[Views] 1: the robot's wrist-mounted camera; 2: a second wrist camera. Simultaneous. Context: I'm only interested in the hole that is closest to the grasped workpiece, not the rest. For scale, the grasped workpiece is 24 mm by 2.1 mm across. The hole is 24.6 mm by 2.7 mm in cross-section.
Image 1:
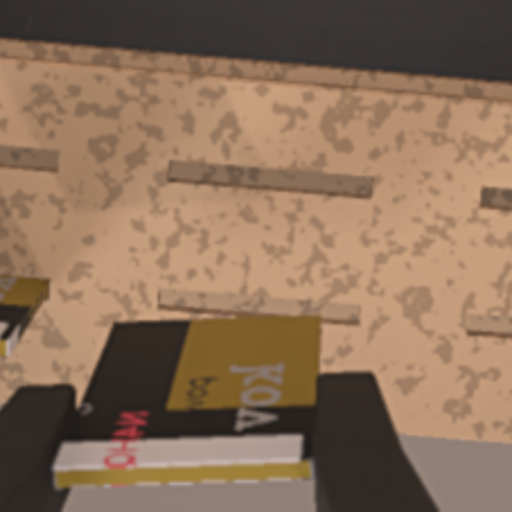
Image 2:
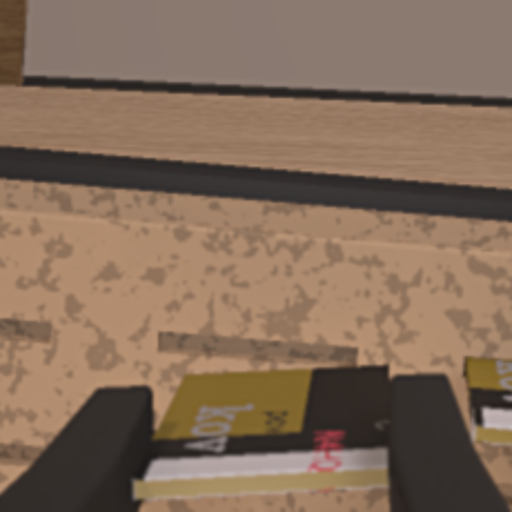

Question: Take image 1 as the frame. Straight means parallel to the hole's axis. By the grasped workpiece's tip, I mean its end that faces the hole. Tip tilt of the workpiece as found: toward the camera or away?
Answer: As found, the tip is tilted 4.6° toward the camera.
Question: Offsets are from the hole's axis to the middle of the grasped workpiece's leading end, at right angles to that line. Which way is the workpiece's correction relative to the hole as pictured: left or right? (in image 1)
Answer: Right
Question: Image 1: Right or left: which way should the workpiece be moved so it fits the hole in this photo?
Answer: right
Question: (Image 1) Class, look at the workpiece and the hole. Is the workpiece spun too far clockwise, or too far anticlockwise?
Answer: anticlockwise
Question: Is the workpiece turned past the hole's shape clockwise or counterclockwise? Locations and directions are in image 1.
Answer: counterclockwise
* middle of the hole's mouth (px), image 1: (259, 307)
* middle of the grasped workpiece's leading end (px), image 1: (218, 325)
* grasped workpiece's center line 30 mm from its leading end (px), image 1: (185, 462)
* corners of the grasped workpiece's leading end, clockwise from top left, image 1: (114, 320), (321, 313), (322, 330), (115, 337)
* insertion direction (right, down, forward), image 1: [-0.02, -0.09, 1.00]
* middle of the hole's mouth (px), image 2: (257, 349)
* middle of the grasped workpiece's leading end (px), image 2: (287, 377)
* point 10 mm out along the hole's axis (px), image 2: (248, 381)
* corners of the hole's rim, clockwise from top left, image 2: (158, 331), (358, 347), (356, 368), (157, 352)
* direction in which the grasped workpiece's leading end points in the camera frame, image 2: [-0.03, -0.01, 1.00]
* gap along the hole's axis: 7.7 mm
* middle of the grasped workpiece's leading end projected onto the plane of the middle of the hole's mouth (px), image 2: (293, 353)
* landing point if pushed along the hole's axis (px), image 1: (223, 303)
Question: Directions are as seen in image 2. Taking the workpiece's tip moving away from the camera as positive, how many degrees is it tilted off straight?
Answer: 4.6°
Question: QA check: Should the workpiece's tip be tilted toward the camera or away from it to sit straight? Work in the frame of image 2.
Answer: The tip should be tilted 4.6° toward the camera.
